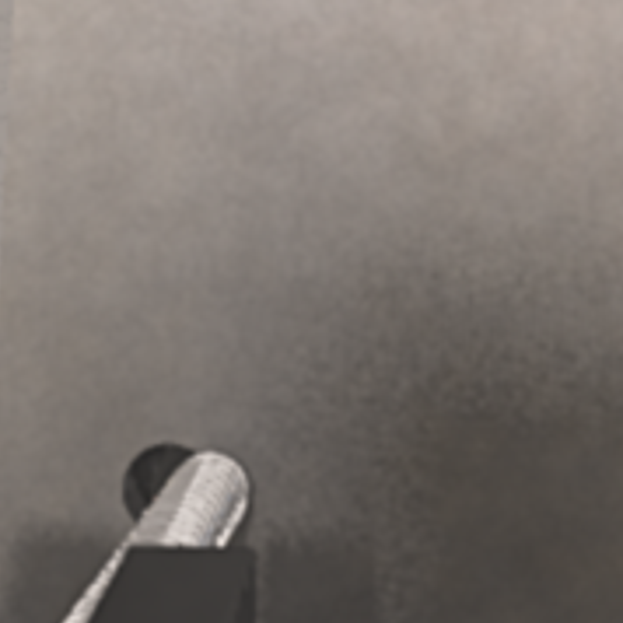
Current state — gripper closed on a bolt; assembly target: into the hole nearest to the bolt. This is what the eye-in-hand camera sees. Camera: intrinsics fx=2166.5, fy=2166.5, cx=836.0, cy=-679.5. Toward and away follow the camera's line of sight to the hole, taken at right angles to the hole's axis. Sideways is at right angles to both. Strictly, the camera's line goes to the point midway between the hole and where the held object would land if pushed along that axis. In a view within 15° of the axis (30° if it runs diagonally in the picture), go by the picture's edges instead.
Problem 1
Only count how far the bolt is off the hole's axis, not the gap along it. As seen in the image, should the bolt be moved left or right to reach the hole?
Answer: Left
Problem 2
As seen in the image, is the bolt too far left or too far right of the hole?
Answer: Too far right
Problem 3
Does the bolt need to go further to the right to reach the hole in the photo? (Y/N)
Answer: N
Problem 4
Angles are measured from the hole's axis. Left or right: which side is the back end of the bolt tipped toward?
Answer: Left
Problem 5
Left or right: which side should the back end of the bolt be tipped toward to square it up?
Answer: Right
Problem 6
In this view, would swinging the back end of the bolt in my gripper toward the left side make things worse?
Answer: Yes
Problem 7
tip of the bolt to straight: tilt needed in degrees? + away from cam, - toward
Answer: -6°
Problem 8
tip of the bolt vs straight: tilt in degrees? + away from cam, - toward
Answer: +6°
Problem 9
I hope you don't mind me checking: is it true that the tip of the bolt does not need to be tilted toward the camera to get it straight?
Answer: No
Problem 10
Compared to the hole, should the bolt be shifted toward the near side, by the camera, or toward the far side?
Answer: Toward the far side, 2 mm.
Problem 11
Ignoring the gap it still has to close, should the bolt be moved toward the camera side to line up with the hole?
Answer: No
